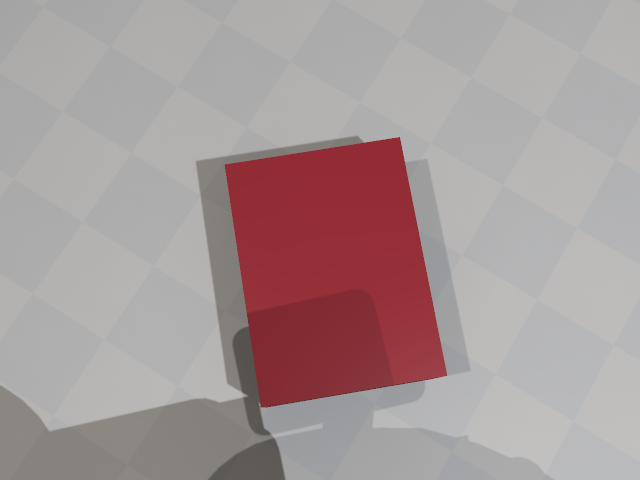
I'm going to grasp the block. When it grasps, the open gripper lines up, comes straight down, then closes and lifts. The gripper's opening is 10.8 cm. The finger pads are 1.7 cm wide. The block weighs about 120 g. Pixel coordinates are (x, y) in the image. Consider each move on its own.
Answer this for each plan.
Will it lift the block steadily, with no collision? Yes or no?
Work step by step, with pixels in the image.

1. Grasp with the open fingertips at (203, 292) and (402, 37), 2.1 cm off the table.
Way in: clear.
The fingers overlap it by 1.3 cm from their tips.
They meet a corner or a slope.
That's too steep for friction to hold.
Answer: No

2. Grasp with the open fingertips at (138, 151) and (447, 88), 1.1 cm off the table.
Way in: clear.
Between the pads: nothing. They close 1.0 cm to the side of it.
Answer: No

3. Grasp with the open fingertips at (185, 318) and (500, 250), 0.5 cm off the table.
Way in: clear.
The fingers overlap it by 2.9 cm from their tips.
Width at the pads: 5.4 cm
Once gripped, the pads press on it head-on.
Weight: about 120 g
Center of mass: (331, 276), 0.2 cm horizontally from the middle of where it's gripped
The pads can hold that.
Answer: Yes

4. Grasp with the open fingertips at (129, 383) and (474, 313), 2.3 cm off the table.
Way in: clear.
The fingers overlap it by 1.2 cm from their tips.
Width at the pads: 5.6 cm
Once gripped, the pads press on it head-on.
Weight: about 120 g
Center of mass: (331, 276), 2.1 cm horizontally from the middle of where it's gripped
The pads can hold that.
Answer: Yes

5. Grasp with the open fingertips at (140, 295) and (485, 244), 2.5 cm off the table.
Way in: clear.
The fingers overlap it by 0.9 cm from their tips.
Width at the pads: 5.4 cm
Once gripped, the pads press on it head-on.
Weight: about 120 g
Center of mass: (331, 276), 0.2 cm horizontally from the middle of where it's gripped
The pads can hold that.
Answer: Yes
